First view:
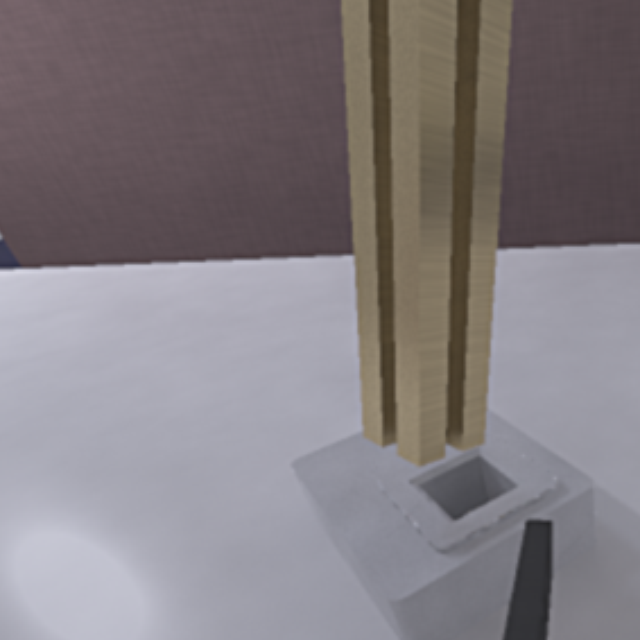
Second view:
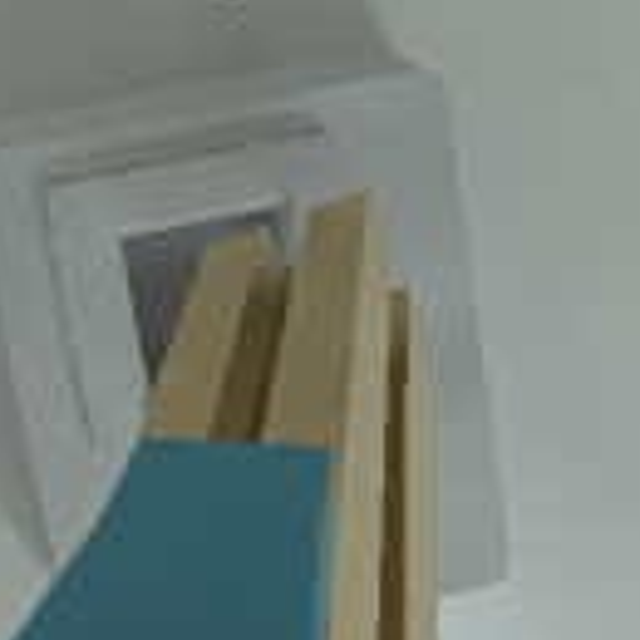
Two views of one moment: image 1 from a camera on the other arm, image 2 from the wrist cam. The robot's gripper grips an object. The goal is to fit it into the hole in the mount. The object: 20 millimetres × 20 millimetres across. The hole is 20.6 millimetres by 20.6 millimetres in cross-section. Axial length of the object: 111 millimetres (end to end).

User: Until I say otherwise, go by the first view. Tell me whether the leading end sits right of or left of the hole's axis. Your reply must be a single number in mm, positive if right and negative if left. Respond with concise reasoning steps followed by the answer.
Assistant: Leading end at (425, 440), hole at (466, 481)
Gap along the axis ≈ 20.6 mm
Pushed straight in, it lands at (442, 505)
Its miss has a component of 29.3 px left
Scale that way ≈ 3.79 px/mm
Offset = 29.3 / 3.79 = 7.7 mm
So: -7.7

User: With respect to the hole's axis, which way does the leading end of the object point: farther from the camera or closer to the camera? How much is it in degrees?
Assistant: 7 degrees closer

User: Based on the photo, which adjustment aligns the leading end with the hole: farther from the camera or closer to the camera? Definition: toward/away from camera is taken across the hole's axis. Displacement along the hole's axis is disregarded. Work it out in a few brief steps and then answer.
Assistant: The first view: leading end at (425, 440), hole at (466, 481)
The second view: leading end at (319, 294), hole at (214, 302)
Let g be the gap along the axis, d the offset away from the first view's camera, and s the offset to the right in the first view
s ≈ -7.7 mm
In the first view it looks 11.6 mm out along the axis: 0.8 g + 0.6 d + 0.02 s = 11.6
In the second view it looks 11.0 mm across the axis (right is positive): -0.66 d - 0.75 s = 11.0
Solving: g = 20.6 mm, d = -7.9 mm
So: Farther

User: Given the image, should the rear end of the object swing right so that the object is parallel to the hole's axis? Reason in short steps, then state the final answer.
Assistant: Leading end at (425, 440)
50 mm back along its center line: (426, 208)
If it were straight, that would be at (362, 213)
The difference has a component of 64.0 px right
At about 5.4 px/mm, that's 64.0 / 5.4 = 11.9 mm
Its rear end leans asin(11.9 / 50) = 14° that way, so its leading end points left
So: No

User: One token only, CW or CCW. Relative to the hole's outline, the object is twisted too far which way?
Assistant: CCW

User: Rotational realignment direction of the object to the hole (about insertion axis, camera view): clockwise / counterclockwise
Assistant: clockwise
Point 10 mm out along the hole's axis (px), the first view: (460, 451)
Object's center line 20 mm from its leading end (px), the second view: (309, 356)
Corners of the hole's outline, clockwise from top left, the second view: (120, 240), (280, 208), (305, 361), (150, 394)
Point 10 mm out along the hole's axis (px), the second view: (227, 323)
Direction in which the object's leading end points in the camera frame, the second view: [-0.02, -0.24, 0.97]
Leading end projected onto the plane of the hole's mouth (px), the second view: (285, 253)

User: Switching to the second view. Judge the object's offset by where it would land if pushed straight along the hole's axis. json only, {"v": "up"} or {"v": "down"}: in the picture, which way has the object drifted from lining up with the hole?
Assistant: {"v": "up"}
